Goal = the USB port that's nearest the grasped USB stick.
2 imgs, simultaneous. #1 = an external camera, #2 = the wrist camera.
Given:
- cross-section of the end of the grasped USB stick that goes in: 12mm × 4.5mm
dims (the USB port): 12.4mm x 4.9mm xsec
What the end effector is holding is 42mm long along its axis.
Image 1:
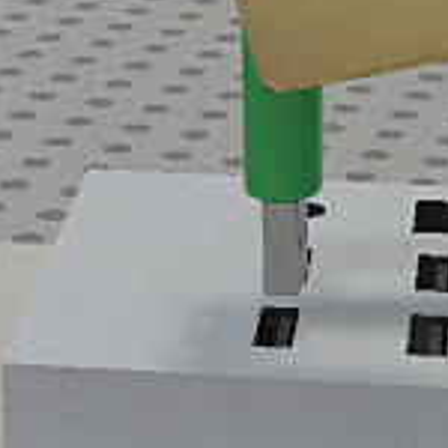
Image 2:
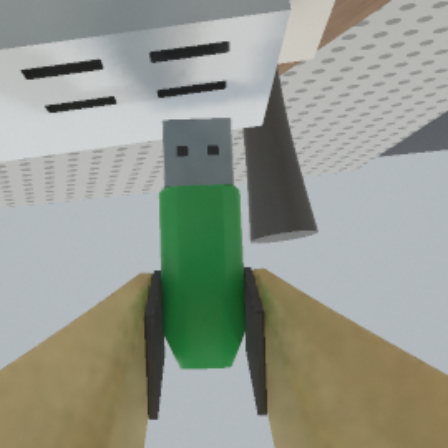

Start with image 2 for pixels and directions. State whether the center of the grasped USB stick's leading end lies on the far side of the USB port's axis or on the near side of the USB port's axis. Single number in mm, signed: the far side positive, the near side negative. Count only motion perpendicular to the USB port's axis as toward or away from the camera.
-1.0

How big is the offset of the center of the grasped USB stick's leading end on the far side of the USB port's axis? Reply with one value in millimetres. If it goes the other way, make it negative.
-1.0

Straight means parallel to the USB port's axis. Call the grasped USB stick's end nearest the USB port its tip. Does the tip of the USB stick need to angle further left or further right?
Further left

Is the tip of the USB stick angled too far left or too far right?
Too far right

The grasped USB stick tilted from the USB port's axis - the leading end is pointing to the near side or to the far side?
Near side

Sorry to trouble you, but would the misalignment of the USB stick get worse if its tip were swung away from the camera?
No
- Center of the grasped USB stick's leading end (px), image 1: (285, 281)
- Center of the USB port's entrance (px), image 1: (276, 327)
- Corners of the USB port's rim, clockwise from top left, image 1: (262, 306), (300, 308), (291, 348), (252, 346)
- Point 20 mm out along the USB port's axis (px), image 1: (279, 177)
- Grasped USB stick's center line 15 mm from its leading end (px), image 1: (284, 163)
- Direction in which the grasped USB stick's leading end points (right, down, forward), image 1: [0.03, 0.93, 0.37]
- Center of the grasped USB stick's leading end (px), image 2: (196, 121)
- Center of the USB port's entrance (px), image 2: (191, 89)
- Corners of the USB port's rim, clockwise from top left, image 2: (156, 90), (226, 80), (225, 88), (158, 98)
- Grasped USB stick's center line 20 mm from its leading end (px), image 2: (200, 235)
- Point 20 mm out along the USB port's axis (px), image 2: (207, 198)
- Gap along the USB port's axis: 6.3 mm
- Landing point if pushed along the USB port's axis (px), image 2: (191, 87)
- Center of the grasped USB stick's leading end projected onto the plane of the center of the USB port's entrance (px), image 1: (284, 327)
